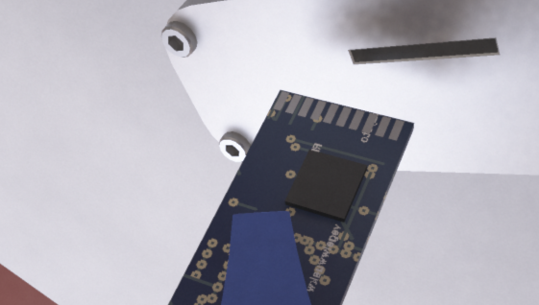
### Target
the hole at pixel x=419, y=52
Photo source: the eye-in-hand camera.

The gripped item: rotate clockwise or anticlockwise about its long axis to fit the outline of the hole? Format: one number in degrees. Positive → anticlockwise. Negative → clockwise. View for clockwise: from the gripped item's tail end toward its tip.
+22

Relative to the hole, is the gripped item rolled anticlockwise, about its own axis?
no

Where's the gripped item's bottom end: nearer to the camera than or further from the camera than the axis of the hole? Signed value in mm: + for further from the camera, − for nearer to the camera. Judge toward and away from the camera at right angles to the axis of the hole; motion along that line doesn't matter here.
+10.5

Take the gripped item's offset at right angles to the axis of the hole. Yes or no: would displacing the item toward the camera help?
Yes

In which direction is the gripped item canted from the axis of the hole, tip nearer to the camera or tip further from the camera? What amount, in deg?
7 deg nearer

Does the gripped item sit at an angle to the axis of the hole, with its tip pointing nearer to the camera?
yes

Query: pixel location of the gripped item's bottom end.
(345, 108)

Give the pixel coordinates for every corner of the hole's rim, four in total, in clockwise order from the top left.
(349, 51), (494, 39), (497, 53), (354, 63)

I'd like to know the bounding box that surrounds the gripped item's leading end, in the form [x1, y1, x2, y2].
[280, 88, 414, 128]

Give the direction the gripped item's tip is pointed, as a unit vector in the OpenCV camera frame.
[0.41, -0.81, 0.41]

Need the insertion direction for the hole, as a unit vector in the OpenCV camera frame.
[0.48, -0.71, 0.51]

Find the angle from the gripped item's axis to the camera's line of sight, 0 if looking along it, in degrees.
54

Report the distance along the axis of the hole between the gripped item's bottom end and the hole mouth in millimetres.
6.5 mm

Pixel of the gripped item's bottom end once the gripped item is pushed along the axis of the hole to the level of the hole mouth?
(362, 81)
